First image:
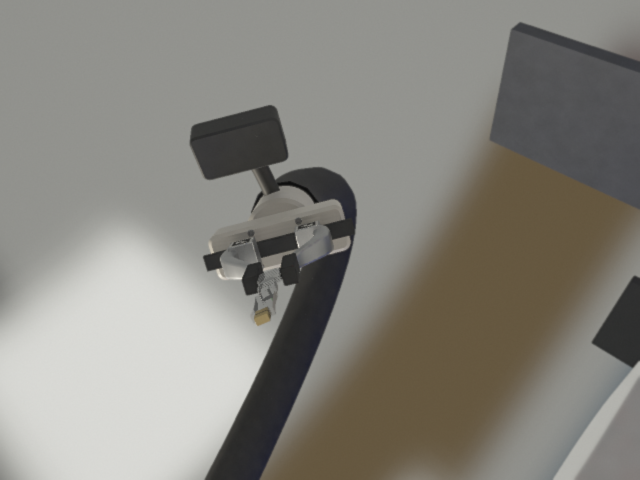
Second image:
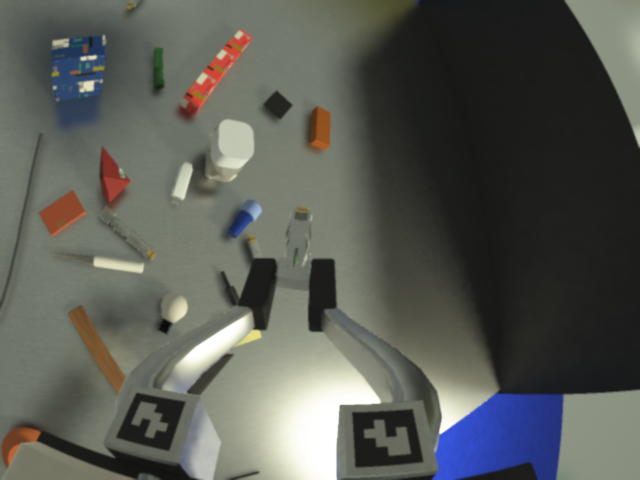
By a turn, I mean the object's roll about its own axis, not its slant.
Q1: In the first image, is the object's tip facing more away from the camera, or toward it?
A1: Toward

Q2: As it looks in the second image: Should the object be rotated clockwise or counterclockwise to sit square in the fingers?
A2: Counterclockwise

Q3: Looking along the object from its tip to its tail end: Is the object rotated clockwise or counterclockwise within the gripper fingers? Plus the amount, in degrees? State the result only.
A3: Counterclockwise, 8.8 degrees

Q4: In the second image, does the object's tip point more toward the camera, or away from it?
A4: Away
